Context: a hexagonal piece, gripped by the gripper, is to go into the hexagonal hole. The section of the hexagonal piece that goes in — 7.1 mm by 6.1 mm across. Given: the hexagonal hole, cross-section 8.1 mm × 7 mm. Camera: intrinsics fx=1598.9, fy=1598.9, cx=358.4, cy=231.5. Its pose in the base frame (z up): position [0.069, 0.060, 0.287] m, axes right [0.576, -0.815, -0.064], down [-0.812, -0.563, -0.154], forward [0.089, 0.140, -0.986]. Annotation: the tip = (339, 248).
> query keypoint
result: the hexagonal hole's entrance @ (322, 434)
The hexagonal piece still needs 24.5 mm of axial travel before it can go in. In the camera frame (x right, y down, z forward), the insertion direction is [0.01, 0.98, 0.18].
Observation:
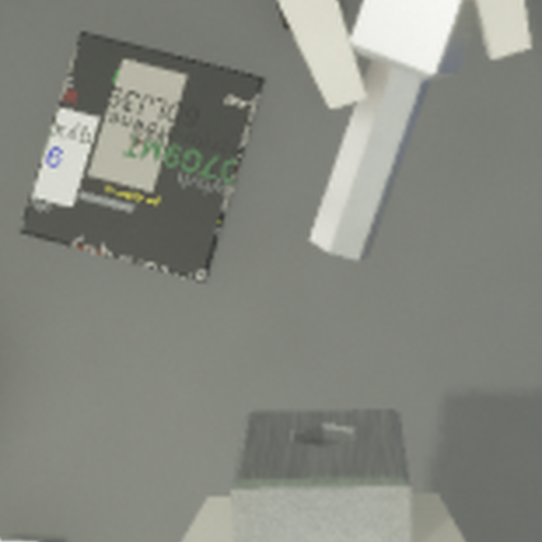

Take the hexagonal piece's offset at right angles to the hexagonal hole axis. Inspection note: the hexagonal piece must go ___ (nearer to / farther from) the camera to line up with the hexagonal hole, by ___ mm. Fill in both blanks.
Farther from, 9.0 mm
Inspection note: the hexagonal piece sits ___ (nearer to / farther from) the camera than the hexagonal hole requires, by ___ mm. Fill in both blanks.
Nearer to, 9.0 mm
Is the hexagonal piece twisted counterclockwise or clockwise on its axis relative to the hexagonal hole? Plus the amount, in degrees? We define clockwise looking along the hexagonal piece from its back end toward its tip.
clockwise, 20 degrees
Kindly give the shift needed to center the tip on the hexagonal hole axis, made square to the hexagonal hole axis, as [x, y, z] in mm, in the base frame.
[0.6, 4.1, -8.3]
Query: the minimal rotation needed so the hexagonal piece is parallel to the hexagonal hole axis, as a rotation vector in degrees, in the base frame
[-7, -2, 19]
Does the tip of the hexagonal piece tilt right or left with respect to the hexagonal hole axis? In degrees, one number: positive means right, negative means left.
-19
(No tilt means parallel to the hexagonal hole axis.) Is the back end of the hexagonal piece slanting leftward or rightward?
It slants rightward.
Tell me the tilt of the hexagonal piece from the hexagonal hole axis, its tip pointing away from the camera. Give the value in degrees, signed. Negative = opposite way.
4
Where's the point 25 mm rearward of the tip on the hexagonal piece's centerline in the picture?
(412, 36)
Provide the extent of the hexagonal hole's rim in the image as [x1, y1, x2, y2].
[293, 425, 352, 444]
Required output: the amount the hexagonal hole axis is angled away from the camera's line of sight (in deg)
72 degrees
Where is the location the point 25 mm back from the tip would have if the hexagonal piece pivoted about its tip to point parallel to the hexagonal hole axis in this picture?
(335, 23)
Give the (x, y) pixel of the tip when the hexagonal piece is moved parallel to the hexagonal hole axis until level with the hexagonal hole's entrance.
(342, 458)
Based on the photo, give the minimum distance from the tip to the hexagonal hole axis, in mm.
9.3 mm
